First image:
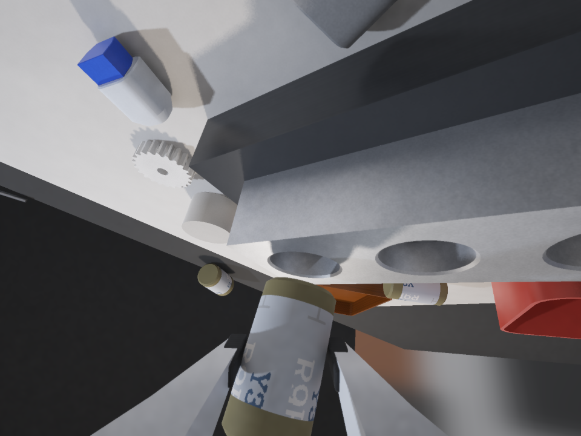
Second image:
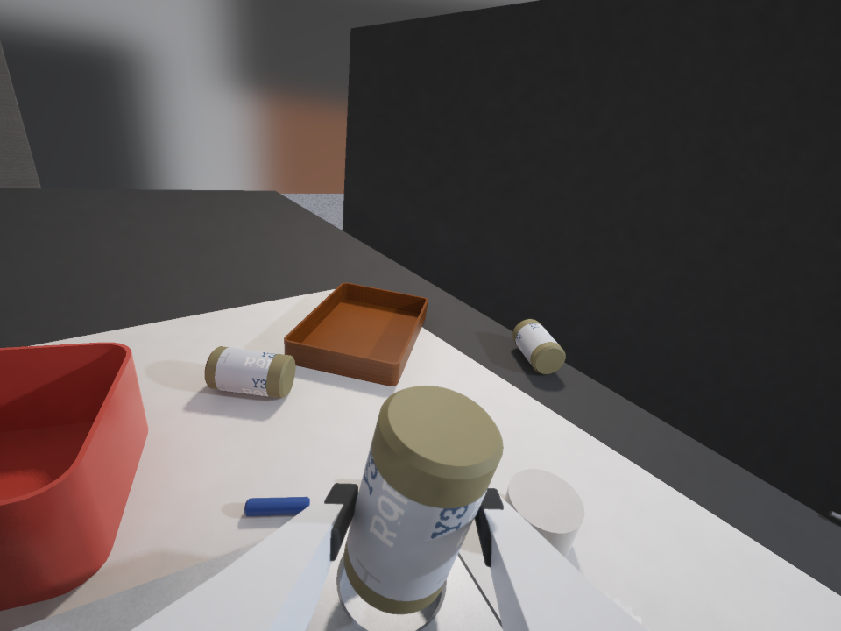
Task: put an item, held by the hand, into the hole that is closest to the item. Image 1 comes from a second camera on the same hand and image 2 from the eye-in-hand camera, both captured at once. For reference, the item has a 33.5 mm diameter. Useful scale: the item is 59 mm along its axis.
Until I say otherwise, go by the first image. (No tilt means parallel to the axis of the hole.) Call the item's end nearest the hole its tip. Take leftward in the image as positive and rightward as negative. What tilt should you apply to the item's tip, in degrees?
7°

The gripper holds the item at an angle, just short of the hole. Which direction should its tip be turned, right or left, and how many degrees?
Left, 7 degrees

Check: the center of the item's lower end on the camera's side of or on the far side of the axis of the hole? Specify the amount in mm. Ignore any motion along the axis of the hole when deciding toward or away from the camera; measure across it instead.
Camera's side, 2.5 mm

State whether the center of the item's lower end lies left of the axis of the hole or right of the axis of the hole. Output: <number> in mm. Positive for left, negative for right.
0.0
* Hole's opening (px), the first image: [304, 266]
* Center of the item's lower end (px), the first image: [301, 288]
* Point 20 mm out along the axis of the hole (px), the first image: [298, 307]
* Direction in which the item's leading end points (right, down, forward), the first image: [0.26, -0.85, 0.45]
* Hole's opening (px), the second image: [392, 574]
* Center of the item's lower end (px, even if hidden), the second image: [395, 560]
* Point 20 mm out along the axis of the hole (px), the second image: [398, 536]
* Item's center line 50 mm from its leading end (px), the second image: [434, 446]
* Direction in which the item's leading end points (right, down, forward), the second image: [-0.24, 0.87, 0.43]
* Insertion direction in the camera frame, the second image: [-0.13, 0.89, 0.44]
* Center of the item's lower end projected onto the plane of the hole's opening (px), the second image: [391, 582]
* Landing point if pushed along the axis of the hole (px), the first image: [304, 264]
